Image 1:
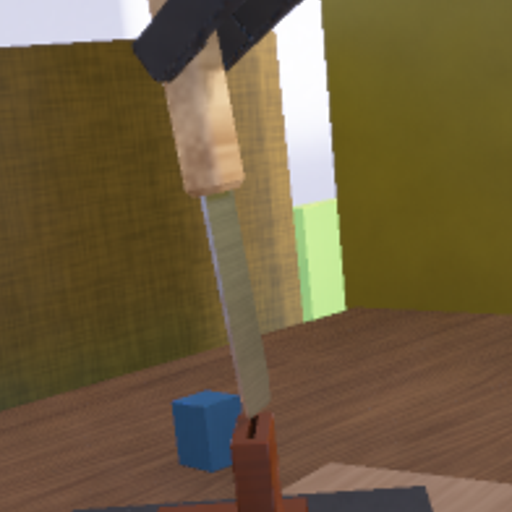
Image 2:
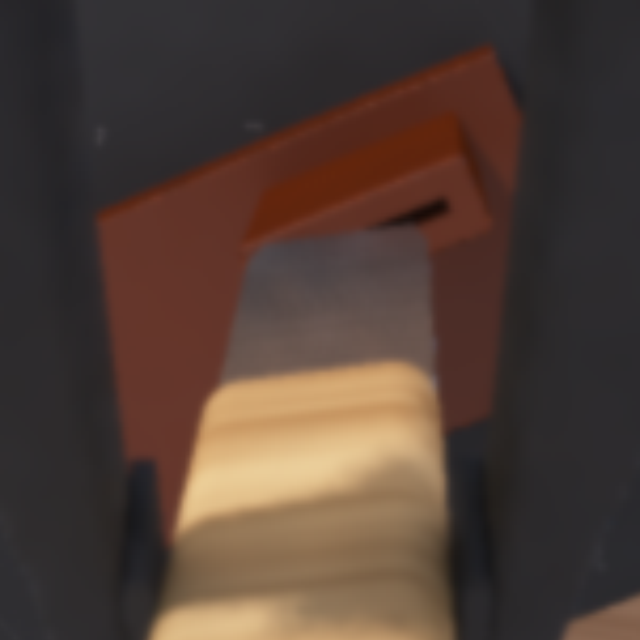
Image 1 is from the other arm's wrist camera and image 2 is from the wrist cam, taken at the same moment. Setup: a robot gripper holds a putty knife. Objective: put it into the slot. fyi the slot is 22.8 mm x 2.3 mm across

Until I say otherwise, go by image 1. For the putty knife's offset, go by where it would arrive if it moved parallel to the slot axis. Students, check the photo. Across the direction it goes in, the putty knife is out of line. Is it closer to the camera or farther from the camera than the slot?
Farther
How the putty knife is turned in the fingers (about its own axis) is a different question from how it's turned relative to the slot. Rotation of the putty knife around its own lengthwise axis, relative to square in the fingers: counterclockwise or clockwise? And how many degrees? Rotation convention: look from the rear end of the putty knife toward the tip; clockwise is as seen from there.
8.3° counterclockwise
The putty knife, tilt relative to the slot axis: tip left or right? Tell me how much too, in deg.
4.8° right
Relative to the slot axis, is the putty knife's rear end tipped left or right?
Left
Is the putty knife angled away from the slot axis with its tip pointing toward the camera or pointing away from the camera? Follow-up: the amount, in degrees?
2.2° toward
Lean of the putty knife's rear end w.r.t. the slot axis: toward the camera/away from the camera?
Away
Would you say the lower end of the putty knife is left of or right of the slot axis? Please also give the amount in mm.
2.5 mm right
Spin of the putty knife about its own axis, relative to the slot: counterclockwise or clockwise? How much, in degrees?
15.4° clockwise
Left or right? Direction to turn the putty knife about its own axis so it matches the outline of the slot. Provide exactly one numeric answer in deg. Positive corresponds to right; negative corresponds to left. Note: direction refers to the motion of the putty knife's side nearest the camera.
+15.4
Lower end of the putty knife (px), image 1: (259, 410)
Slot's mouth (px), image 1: (252, 427)
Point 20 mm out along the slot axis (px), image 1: (244, 357)
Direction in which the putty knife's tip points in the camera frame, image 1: [0.21, 0.96, 0.19]
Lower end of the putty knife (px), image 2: (339, 235)
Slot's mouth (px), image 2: (364, 238)
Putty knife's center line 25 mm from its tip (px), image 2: (333, 299)
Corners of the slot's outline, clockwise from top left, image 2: (278, 265), (445, 196), (452, 212), (285, 281)
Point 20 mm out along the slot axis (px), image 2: (361, 273)
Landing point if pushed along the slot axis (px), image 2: (340, 229)
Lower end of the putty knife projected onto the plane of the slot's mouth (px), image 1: (261, 424)
